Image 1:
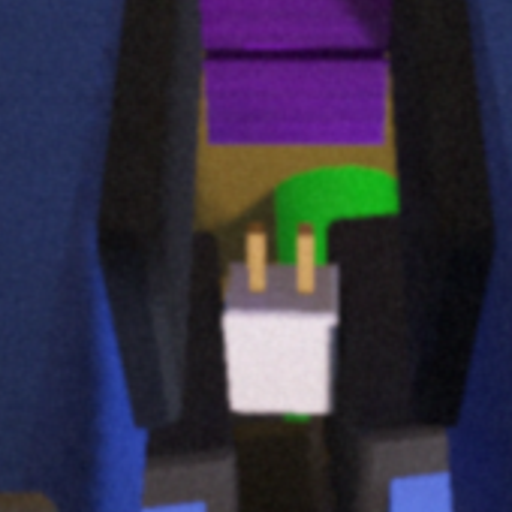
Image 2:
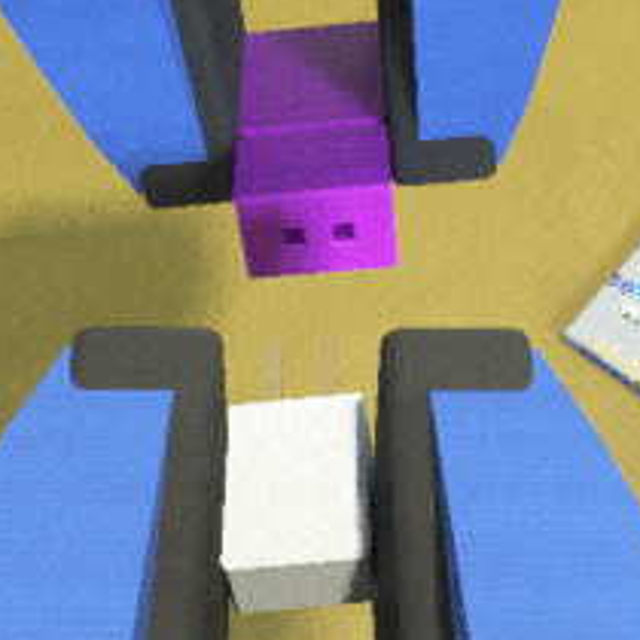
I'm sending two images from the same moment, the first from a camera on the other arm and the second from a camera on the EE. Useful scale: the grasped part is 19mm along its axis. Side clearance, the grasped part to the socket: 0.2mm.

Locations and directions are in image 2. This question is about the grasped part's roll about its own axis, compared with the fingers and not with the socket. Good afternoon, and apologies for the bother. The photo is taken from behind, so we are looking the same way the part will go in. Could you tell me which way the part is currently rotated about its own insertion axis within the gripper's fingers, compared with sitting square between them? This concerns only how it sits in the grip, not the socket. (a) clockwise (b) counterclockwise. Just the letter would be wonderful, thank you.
b
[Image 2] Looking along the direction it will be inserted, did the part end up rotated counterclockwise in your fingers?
Yes
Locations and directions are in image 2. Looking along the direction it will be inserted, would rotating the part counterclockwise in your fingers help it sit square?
No
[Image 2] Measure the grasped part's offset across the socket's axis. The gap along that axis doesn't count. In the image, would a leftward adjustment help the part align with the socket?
No
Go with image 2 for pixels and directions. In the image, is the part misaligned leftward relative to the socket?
Yes
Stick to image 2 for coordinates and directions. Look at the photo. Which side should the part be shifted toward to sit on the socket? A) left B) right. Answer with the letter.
B
